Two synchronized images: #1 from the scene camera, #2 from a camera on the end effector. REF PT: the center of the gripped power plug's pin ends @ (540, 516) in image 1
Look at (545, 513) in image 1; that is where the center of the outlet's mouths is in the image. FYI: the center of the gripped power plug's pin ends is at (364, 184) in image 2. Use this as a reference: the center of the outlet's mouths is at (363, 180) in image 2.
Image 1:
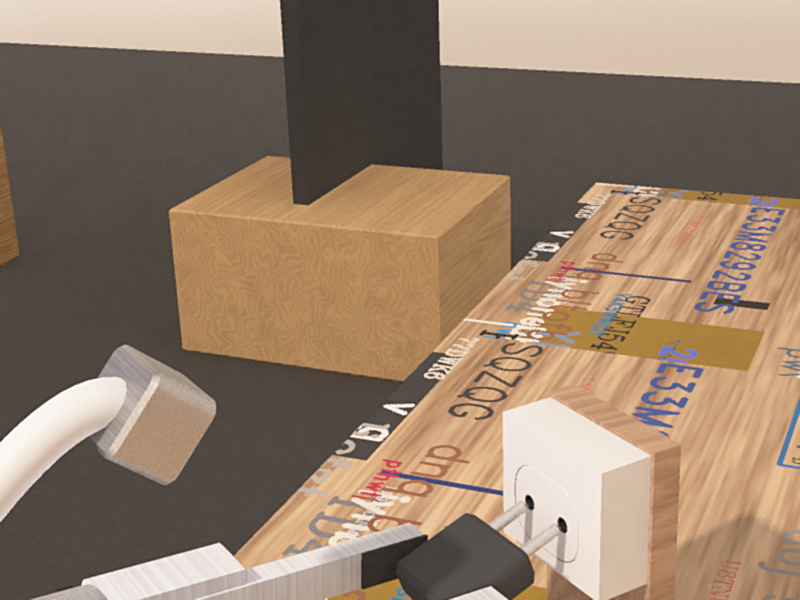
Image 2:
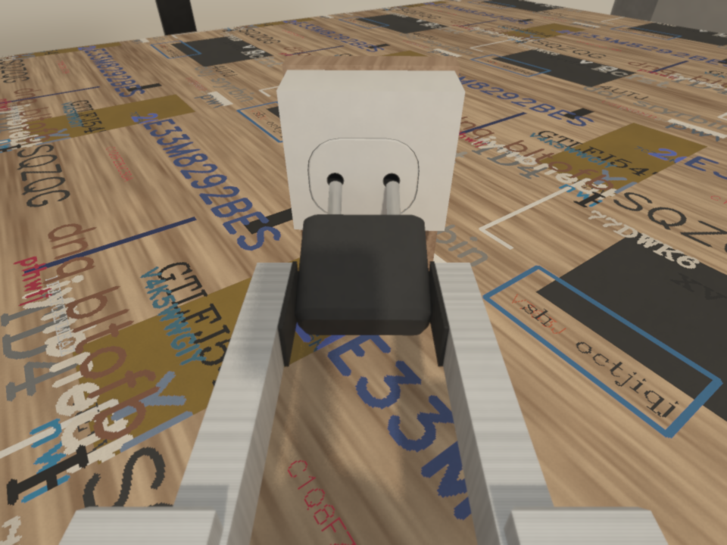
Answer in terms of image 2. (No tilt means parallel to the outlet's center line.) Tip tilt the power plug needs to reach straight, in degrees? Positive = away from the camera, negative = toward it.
+19.2°

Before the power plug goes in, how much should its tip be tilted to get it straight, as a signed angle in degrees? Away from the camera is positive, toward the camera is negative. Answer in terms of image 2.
+19.2°

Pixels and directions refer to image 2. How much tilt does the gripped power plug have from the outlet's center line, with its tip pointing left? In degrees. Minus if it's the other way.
1.0

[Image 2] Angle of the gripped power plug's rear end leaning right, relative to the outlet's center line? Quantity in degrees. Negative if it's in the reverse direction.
1.0
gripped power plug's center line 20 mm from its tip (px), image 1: (496, 549)
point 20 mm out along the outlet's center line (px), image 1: (498, 530)
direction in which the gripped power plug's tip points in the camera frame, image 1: [0.79, -0.51, 0.33]
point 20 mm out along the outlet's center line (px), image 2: (362, 212)
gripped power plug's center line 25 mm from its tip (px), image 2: (363, 246)
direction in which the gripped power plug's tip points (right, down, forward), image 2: [0.01, -0.86, 0.50]
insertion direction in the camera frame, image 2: [0.01, -0.65, 0.76]
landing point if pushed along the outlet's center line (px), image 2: (364, 180)
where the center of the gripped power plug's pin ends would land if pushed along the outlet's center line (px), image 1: (546, 514)

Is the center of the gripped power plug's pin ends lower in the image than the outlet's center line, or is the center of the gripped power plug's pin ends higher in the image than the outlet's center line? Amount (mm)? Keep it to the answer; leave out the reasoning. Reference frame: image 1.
0.2 mm lower
